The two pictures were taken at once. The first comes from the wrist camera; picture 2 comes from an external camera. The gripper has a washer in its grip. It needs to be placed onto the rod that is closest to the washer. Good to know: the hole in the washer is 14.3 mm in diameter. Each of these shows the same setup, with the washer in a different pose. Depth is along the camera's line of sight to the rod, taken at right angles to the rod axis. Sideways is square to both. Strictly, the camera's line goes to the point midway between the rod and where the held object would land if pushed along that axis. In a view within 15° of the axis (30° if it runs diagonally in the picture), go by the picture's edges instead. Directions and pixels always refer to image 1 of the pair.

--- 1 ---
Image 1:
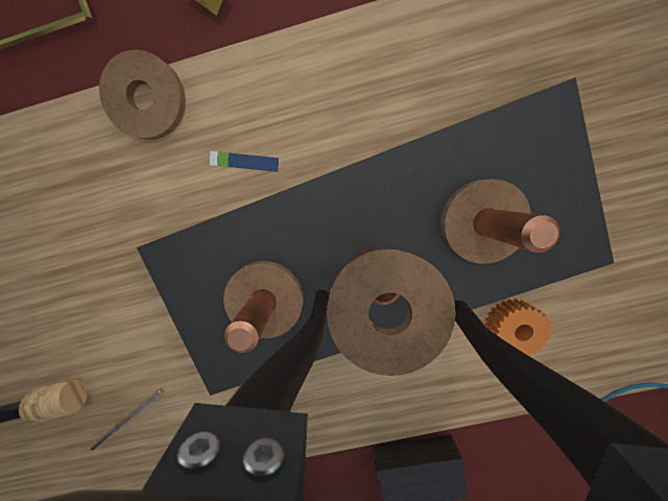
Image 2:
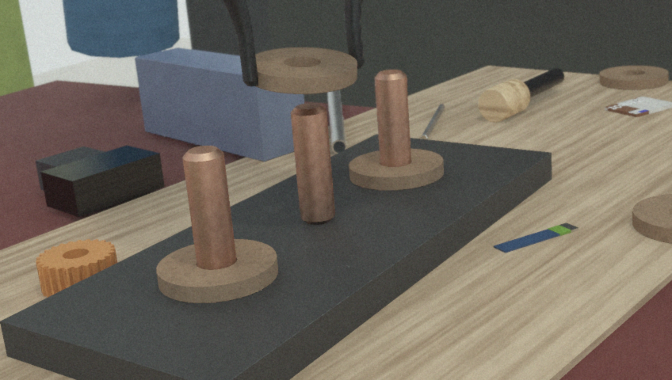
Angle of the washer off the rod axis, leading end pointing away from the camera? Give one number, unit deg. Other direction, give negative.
7
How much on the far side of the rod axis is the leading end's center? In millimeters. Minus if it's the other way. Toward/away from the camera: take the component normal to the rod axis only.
2.7
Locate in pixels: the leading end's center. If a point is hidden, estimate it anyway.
(387, 308)

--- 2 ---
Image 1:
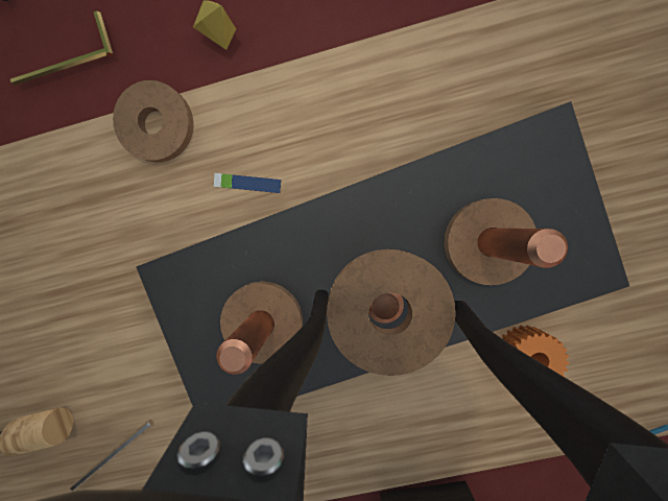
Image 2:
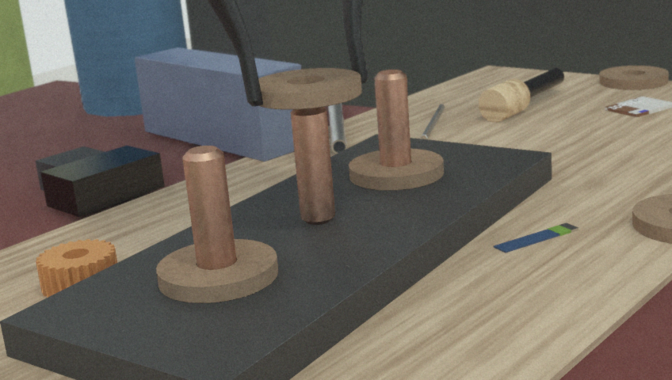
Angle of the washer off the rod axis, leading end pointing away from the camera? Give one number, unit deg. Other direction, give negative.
0
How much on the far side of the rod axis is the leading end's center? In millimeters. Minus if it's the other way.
-0.1
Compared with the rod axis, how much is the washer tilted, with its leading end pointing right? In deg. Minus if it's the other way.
0
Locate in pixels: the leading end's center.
(387, 308)

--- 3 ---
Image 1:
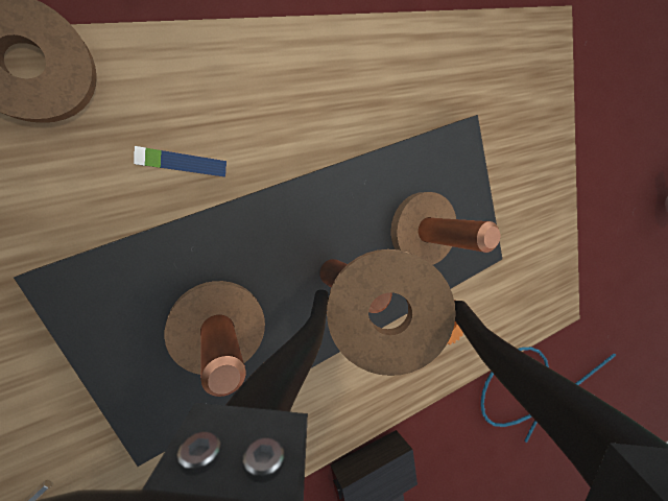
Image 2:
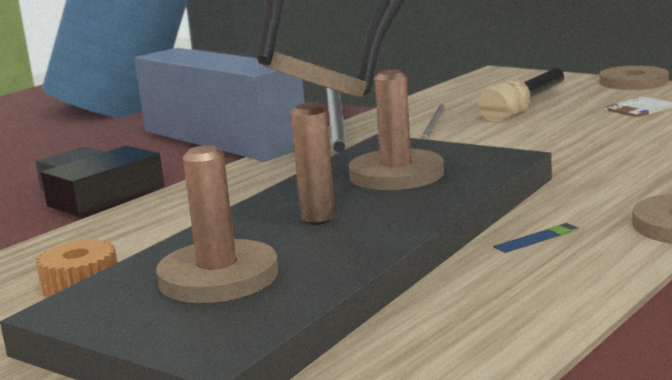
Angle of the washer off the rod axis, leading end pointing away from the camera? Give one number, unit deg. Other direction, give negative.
24
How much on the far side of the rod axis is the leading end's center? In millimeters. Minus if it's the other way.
-1.7
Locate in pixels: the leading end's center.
(387, 308)

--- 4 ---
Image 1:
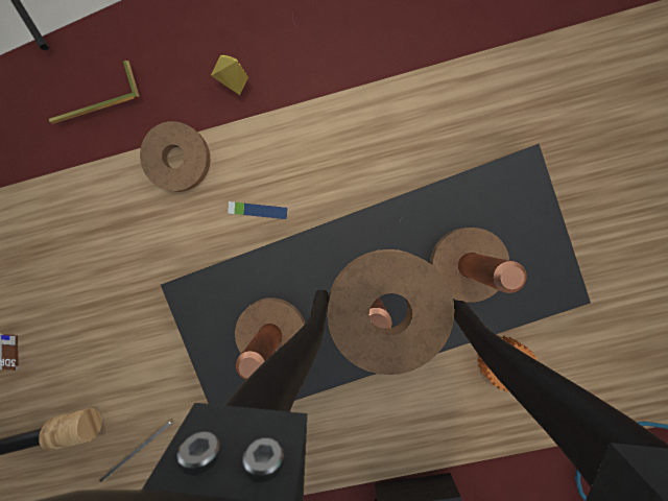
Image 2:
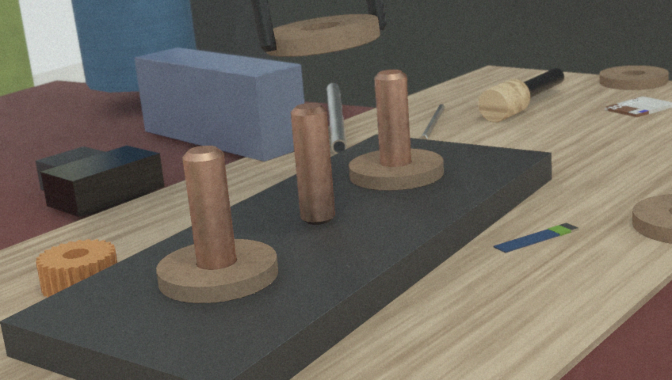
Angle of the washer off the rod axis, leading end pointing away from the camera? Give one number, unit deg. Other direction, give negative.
-3
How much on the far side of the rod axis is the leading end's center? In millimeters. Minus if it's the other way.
-12.8
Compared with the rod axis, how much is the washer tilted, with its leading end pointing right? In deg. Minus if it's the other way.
-2
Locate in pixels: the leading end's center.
(386, 308)

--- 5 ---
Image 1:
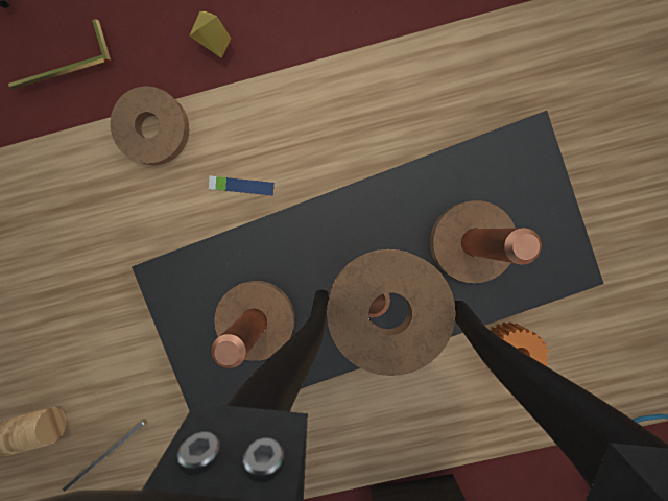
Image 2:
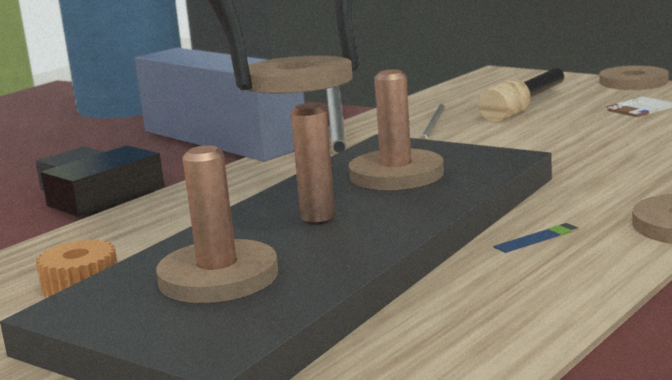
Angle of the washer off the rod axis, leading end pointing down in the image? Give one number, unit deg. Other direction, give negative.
-1
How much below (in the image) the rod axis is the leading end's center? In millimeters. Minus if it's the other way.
0.3
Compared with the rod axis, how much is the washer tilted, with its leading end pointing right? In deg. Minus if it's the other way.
1
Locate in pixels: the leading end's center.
(387, 308)
